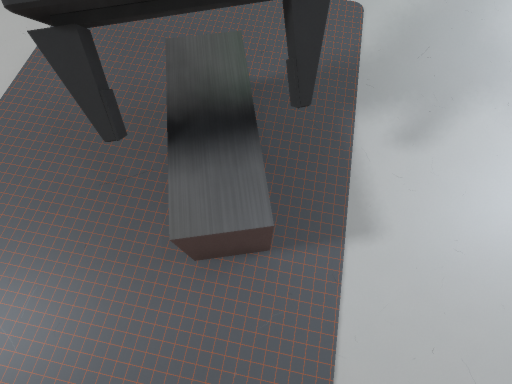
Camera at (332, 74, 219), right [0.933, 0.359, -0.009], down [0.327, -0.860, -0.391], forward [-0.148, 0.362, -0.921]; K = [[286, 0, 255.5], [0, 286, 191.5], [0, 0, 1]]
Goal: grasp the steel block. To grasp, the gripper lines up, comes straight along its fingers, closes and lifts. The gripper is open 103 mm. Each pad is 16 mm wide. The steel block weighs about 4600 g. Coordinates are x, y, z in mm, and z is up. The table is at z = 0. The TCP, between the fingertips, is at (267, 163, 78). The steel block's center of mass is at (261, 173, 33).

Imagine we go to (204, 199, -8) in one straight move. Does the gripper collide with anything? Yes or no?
Yes
